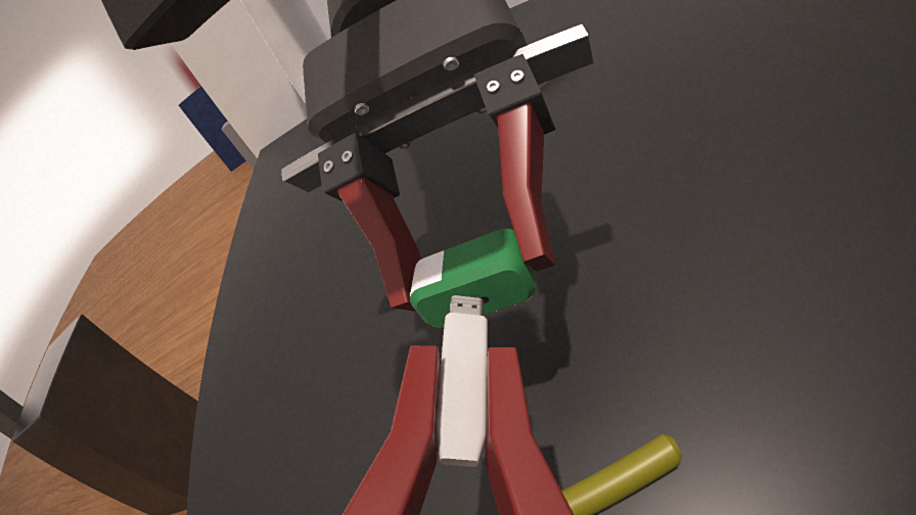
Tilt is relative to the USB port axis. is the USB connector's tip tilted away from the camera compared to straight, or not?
no

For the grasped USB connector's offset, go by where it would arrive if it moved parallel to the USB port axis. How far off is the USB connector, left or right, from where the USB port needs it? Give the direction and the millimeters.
2.3 mm left

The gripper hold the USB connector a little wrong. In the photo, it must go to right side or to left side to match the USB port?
Right side

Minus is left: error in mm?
-2.3 mm

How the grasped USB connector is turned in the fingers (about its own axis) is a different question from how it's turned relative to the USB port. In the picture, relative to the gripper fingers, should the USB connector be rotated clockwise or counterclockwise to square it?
It should be rotated counterclockwise.

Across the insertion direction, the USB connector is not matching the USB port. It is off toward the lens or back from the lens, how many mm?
Toward the lens, 9.0 mm.

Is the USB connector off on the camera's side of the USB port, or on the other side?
the camera's side

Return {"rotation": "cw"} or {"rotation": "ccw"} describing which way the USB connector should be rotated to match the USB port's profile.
{"rotation": "ccw"}
